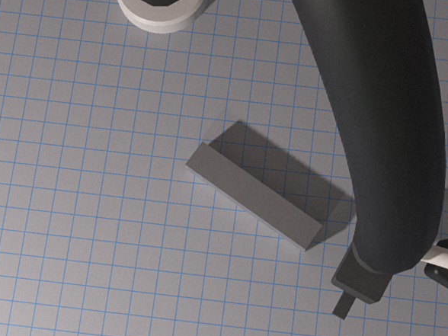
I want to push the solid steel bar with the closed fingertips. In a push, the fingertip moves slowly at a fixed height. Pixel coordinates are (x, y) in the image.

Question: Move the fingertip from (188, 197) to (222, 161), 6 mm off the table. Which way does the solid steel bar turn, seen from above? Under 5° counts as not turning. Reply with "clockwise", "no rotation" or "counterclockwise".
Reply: clockwise
